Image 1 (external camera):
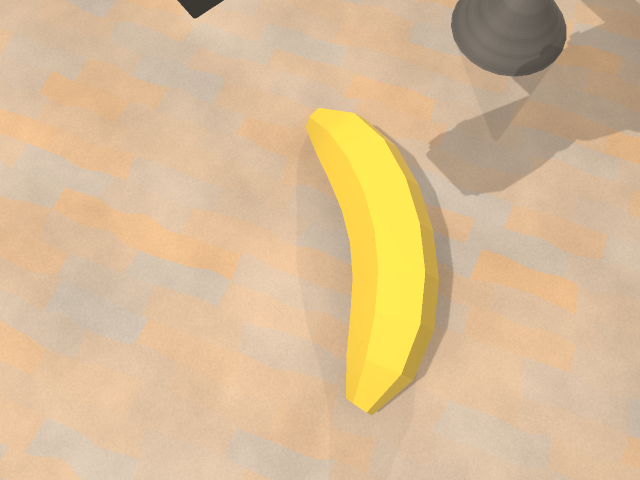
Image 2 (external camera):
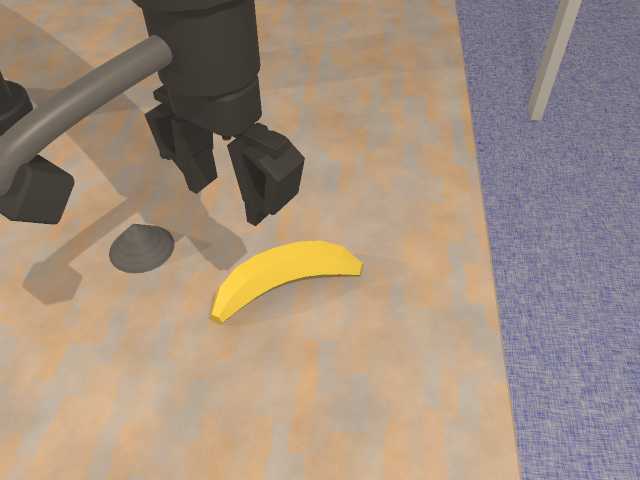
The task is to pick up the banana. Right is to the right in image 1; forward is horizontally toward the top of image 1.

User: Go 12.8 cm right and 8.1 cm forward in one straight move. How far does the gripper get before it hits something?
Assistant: All the way
